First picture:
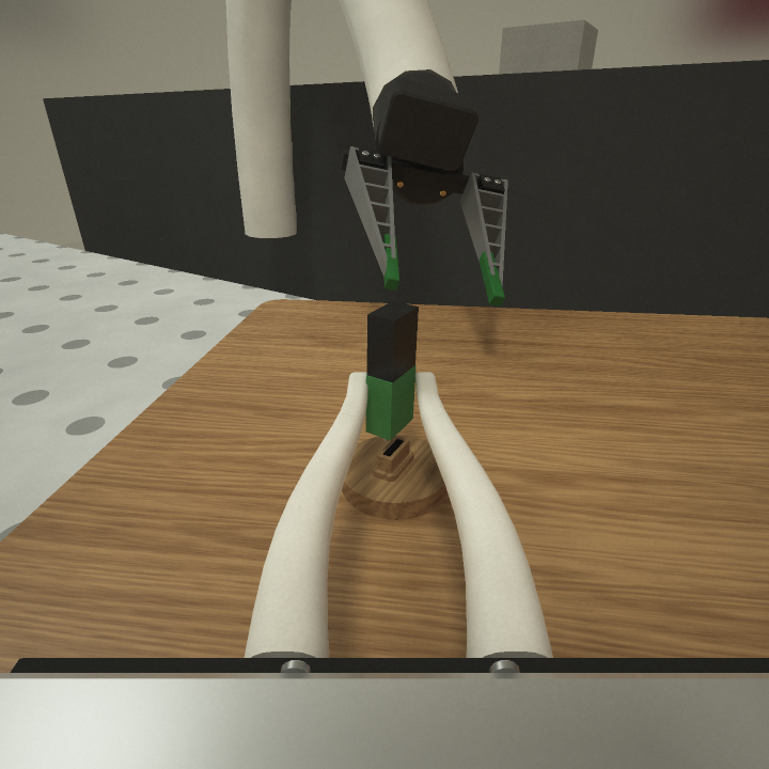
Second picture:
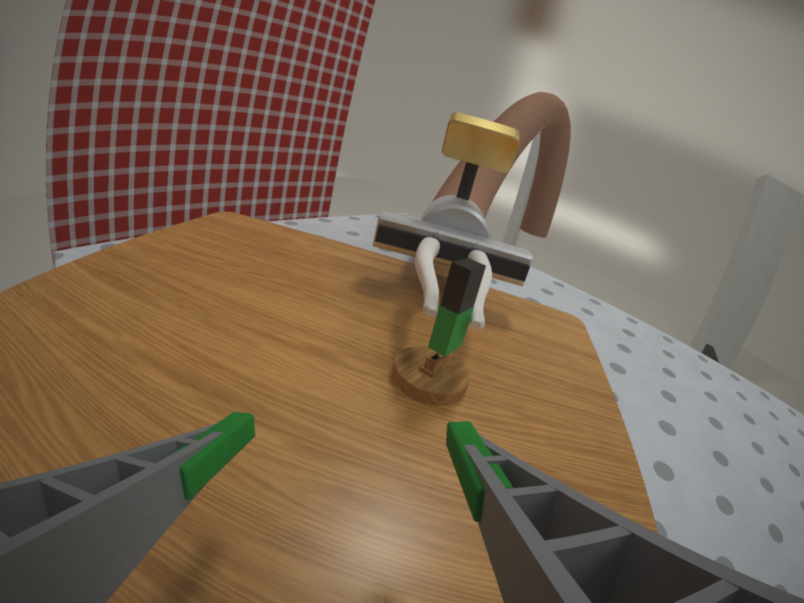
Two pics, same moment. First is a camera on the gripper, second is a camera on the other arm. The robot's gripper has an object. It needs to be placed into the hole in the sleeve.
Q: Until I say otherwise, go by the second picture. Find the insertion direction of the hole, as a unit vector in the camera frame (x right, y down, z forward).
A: [-0.22, 0.88, 0.42]
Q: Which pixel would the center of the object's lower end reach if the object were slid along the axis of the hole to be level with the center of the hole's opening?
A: [441, 359]
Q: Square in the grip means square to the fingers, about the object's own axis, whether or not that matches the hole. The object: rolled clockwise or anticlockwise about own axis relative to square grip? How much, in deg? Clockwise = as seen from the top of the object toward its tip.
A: 31° clockwise
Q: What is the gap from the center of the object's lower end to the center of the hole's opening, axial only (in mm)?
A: 2.9
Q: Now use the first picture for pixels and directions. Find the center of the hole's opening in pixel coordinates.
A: [393, 447]
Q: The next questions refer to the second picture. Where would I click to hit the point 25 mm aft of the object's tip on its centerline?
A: [454, 316]
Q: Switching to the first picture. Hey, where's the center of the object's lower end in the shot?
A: [389, 436]
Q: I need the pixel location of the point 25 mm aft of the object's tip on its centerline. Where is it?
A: [391, 384]
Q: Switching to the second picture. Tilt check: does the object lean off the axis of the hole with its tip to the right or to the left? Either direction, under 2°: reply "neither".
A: neither
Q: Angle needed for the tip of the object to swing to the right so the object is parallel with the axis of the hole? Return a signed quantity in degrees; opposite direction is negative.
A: -1
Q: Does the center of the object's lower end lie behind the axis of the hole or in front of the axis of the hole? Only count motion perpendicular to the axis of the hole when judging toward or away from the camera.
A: in front
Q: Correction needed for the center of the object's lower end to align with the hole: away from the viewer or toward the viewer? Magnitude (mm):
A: 3.3 mm away
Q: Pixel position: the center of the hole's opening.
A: [438, 355]
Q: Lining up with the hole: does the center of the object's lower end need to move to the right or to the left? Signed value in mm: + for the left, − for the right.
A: 2.1
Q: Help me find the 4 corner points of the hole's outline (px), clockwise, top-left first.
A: [430, 357], [441, 350], [446, 352], [435, 360]
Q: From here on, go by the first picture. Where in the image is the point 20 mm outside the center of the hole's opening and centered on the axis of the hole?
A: [394, 406]
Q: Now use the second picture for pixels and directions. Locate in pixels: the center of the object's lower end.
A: [442, 355]
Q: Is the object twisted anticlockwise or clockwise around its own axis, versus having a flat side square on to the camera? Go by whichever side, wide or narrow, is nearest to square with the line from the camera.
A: clockwise
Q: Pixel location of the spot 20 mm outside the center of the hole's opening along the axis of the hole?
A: [448, 325]
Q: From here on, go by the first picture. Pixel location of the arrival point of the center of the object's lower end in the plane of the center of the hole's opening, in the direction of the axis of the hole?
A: [389, 442]
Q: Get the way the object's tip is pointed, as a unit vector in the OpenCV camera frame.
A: [-0.02, 0.88, 0.47]
